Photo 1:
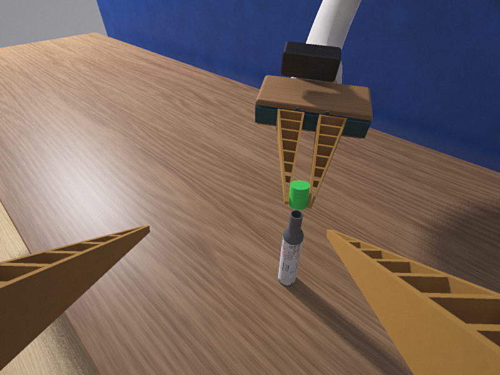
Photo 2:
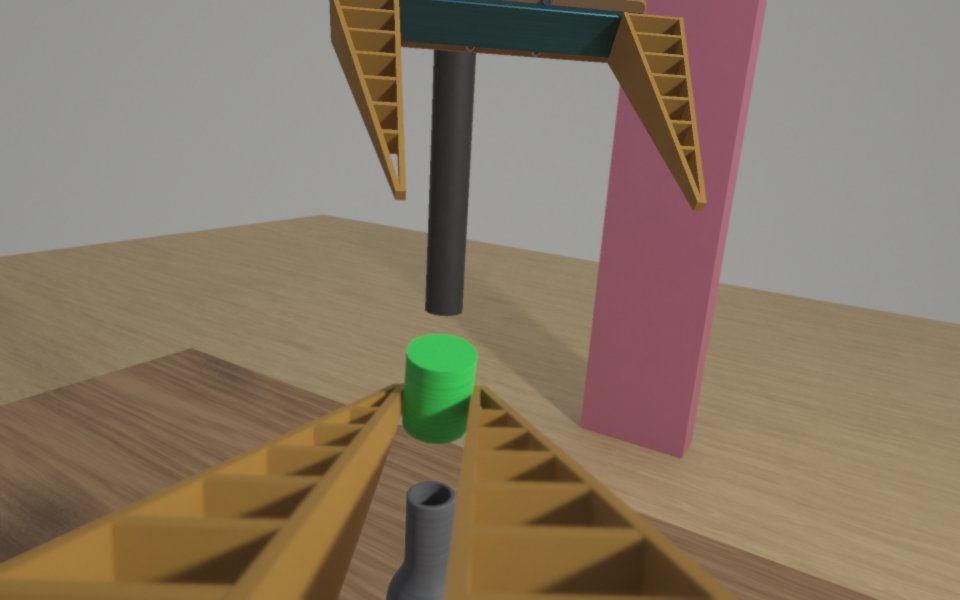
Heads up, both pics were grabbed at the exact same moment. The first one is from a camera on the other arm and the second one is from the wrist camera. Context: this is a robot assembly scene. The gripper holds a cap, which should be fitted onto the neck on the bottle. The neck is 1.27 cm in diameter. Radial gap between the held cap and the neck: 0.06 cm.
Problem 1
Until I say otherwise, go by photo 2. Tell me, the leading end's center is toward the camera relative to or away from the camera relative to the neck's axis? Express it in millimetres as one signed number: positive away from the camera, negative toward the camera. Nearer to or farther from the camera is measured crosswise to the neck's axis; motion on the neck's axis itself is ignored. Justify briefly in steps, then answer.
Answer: Photo 2: leading end at (435, 422), neck at (431, 494)
Photo 1: leading end at (298, 205), neck at (296, 214)
Let g be the gap along the axis, d the offset away from photo 2's camera, and s the offset to the right in photo 2
s ≈ 0.3 mm
In photo 2 it looks 17.5 mm out along the axis: 0.83 g + 0.55 d = 17.5
In photo 1 it looks 8.6 mm out along the axis: 0.7 g - 0.71 d - 0.06 s = 8.6
Solving: g = 17.6 mm, d = 5.2 mm
Final answer: 5.2
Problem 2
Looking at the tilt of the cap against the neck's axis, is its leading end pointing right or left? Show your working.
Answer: Leading end at (435, 422)
20 mm back along its center line: (441, 357)
If it were straight, that would be at (438, 349)
The difference has a component of 3.4 px right
At about 4.08 px/mm, that's 3.4 / 4.08 = 0.8 mm
Its top leans asin(0.8 / 20) = 2° that way, so its leading end points left
Final answer: left
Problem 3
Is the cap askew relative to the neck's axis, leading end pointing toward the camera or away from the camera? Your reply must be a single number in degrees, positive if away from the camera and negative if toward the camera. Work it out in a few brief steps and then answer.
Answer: If it were straight, the cap would be seen about 63° from end-on
It's seen about 52° from end-on
Its top leans 63 - 52 = 11° toward the camera, so its leading end points away from the camera
Final answer: 11
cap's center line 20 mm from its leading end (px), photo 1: (299, 186)
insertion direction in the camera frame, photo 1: [0.00, 0.75, 0.66]
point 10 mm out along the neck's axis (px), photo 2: (432, 459)
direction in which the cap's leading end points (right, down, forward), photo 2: [-0.11, 0.88, 0.45]
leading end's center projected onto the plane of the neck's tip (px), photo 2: (432, 482)
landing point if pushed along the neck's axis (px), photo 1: (296, 218)
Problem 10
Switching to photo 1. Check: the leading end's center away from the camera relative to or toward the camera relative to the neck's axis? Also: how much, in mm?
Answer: toward, 5.1 mm
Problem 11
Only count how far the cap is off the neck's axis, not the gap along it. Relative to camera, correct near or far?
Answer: Far
